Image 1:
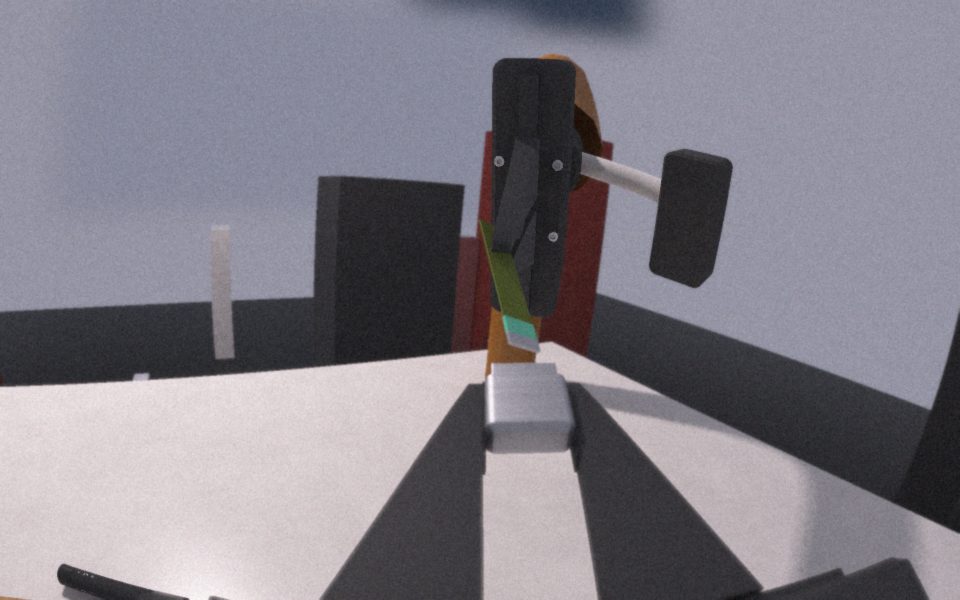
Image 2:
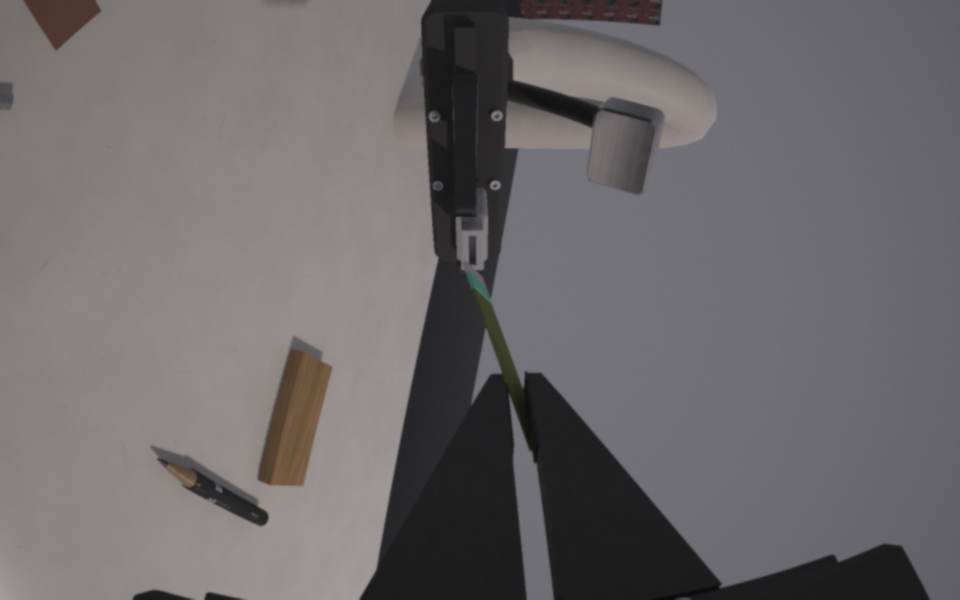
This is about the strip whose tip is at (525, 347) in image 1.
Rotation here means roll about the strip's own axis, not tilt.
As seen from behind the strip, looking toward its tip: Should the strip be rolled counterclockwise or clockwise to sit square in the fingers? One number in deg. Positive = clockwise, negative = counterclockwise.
30
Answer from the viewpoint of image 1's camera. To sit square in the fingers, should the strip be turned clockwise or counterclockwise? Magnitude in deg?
30 degrees counterclockwise
